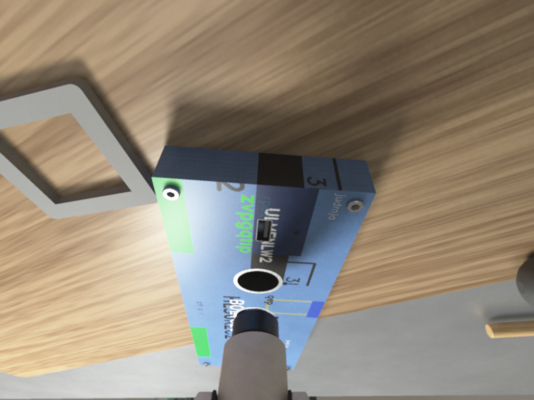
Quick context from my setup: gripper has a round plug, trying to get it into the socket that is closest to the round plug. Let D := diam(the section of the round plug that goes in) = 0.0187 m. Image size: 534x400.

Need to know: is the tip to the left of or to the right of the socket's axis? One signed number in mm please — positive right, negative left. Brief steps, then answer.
Tip at [256, 318], socket at [258, 281]
Gap along the axis ≈ 17.0 mm
Pushed straight in, it lands at [257, 281]
Its miss has a component of 0.3 px left
Scale that way ≈ 2.2 px/mm
Offset = 0.3 / 2.2 = 0.1 mm
Final answer: -0.1
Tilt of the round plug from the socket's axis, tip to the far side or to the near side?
Far side
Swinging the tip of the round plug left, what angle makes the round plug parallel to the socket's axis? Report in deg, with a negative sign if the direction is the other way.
0
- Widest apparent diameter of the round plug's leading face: 31 px
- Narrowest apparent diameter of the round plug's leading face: 20 px
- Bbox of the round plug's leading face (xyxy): [240, 308, 271, 328]
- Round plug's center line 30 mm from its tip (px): [253, 395]
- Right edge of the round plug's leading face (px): [271, 319]
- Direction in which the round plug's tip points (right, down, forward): [0.00, -0.54, 0.84]
